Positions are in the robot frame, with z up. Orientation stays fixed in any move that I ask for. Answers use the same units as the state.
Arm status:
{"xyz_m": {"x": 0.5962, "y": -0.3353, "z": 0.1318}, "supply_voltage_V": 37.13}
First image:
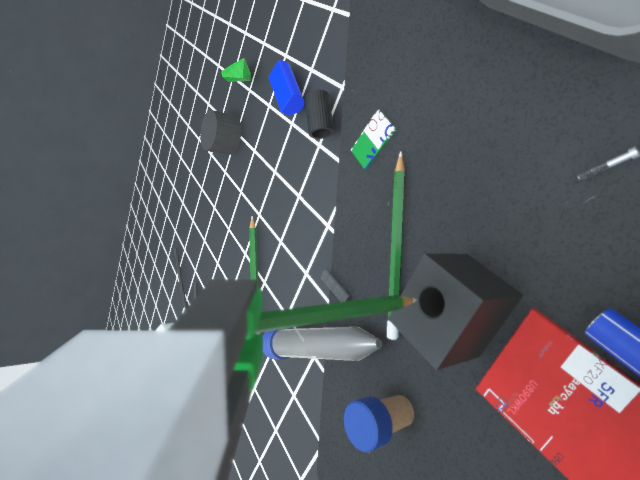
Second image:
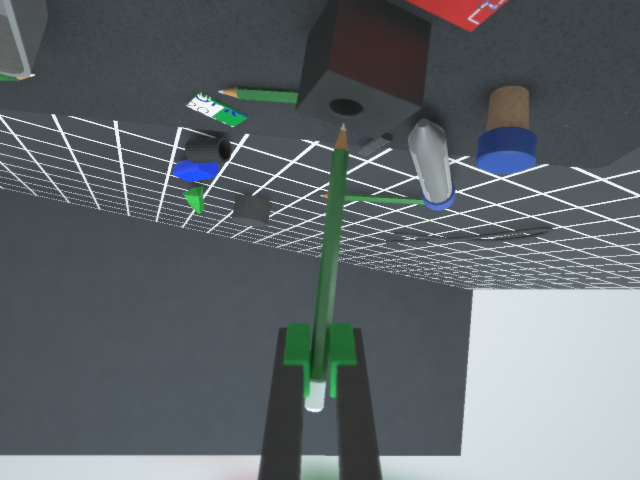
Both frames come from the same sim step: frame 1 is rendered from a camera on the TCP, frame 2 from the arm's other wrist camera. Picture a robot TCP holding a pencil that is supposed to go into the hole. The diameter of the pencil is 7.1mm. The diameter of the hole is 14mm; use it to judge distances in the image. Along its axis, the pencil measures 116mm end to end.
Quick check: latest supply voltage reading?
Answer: 37.13 V
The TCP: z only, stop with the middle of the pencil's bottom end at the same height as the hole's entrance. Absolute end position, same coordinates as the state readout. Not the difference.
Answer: {"x": 0.5962, "y": -0.3353, "z": 0.1277}
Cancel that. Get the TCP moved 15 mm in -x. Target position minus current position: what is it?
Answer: {"x": -0.0150, "y": 0.0000, "z": 0.0000}
